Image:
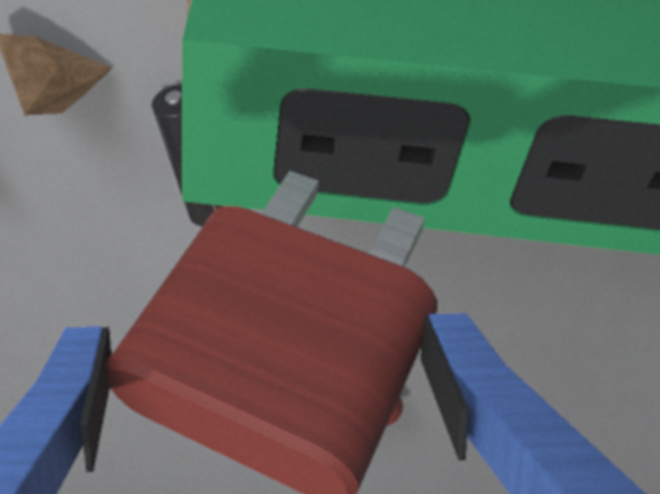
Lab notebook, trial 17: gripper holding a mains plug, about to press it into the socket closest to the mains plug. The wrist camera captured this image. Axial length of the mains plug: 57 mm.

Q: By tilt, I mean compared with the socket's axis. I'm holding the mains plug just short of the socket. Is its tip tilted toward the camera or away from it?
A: Away from the camera.
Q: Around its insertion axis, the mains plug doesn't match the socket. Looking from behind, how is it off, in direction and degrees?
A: Counter-clockwise by 3.7°
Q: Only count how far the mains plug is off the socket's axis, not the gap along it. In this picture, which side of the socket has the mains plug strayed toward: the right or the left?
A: It has strayed toward the left.
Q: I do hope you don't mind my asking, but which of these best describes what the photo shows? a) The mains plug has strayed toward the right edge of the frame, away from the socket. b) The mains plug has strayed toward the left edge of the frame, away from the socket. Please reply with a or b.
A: b
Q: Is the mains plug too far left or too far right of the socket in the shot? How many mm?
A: Left, 2.2 mm
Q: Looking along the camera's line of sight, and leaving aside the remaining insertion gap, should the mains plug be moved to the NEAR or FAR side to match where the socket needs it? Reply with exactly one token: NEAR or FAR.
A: FAR
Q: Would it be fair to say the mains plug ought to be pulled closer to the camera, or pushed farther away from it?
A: pushed
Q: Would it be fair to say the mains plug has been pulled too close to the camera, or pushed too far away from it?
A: pulled
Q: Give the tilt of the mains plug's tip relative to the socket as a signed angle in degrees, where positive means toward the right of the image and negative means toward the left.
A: +20.8°
